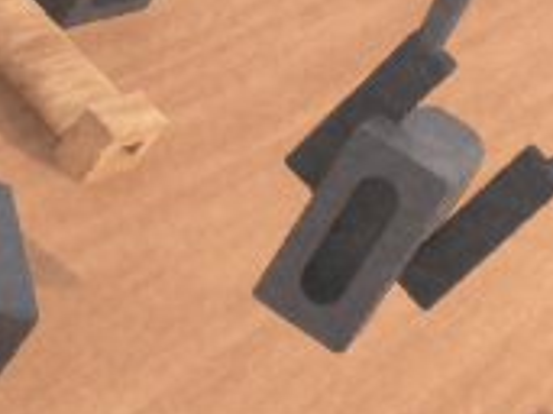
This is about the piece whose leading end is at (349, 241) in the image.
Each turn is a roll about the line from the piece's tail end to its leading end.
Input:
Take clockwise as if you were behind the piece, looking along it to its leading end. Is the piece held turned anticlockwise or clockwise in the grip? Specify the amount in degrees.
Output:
clockwise, 13°
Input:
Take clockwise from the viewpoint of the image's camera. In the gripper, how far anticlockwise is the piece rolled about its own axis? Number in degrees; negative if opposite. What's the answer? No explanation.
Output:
13
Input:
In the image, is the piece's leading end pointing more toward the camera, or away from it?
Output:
toward
